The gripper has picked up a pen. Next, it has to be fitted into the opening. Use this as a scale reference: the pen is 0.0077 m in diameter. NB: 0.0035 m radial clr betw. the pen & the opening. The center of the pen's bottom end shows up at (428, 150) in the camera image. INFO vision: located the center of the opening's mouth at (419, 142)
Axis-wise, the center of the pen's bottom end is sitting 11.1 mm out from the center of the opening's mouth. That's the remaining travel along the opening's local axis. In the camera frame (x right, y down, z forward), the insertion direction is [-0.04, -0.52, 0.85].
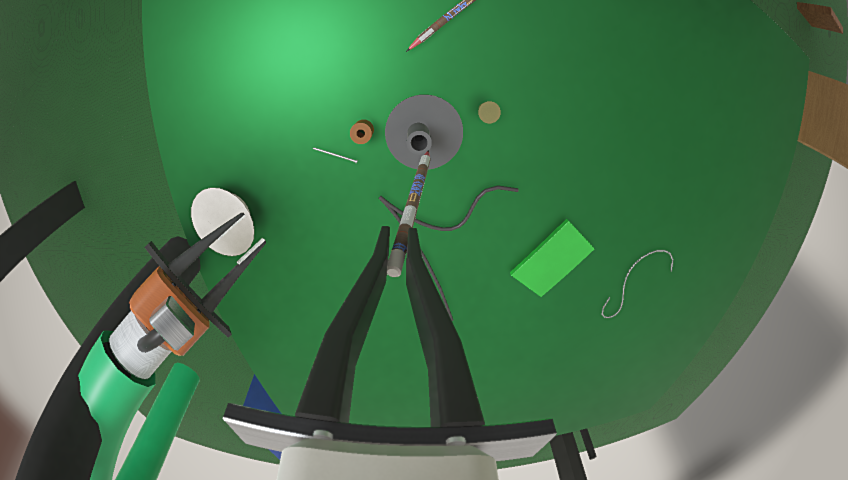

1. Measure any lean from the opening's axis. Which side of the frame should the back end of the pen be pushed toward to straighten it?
Right
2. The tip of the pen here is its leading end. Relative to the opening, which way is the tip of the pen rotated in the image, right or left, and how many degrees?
Right, 10 degrees
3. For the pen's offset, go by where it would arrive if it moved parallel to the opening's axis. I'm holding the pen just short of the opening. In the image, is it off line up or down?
down
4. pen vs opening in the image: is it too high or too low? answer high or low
low
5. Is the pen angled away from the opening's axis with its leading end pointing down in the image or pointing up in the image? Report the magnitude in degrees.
9° up
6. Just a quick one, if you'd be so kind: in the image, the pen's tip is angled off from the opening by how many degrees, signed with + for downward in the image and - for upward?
-9°
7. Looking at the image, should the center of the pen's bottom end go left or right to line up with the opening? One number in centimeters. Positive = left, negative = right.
0.7
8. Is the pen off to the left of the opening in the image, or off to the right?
It's off to the right.
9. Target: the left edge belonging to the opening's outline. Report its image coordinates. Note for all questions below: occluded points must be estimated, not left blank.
(410, 143)
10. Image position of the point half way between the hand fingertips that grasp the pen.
(398, 241)
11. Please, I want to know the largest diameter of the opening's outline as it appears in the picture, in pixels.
17
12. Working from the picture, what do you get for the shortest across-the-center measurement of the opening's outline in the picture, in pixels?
16
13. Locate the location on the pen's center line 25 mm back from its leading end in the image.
(424, 163)
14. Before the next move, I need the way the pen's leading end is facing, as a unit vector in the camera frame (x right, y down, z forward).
[0.13, -0.65, 0.75]
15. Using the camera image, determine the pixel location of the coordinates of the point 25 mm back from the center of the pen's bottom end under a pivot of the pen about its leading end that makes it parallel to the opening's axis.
(429, 158)
